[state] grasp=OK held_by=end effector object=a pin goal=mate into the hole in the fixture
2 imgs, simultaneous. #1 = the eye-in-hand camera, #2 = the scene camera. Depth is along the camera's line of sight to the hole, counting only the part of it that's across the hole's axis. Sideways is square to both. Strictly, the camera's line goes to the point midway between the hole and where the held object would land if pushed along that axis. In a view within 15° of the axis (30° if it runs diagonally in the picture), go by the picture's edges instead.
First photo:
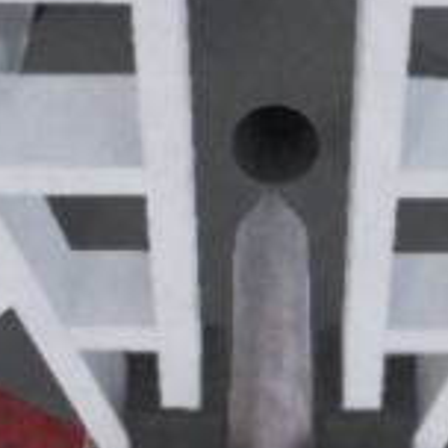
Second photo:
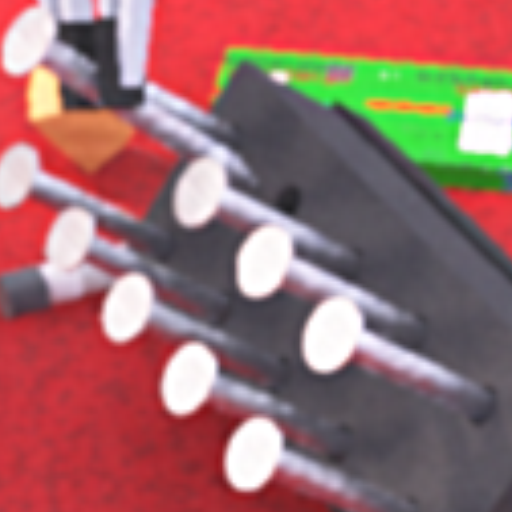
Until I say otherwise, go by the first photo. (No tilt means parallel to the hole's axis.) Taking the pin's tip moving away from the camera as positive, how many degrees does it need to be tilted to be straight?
-4°
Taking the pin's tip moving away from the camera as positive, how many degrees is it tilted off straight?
4°
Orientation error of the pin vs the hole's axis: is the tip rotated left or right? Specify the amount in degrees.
1° left
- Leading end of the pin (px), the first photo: [271, 194]
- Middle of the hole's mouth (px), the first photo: [275, 145]
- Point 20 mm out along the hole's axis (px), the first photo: [270, 263]
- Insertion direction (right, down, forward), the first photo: [-0.01, -0.64, 0.77]
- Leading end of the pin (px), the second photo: [257, 188]
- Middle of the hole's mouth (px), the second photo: [287, 203]
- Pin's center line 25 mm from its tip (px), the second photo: [173, 134]
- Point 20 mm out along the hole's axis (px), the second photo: [219, 167]
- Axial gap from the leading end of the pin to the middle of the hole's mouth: 8.7 mm
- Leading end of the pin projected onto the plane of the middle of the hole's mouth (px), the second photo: [287, 203]
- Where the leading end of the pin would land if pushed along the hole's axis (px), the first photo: [273, 145]
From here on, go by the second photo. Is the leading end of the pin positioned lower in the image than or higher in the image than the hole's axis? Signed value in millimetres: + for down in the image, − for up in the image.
0.1
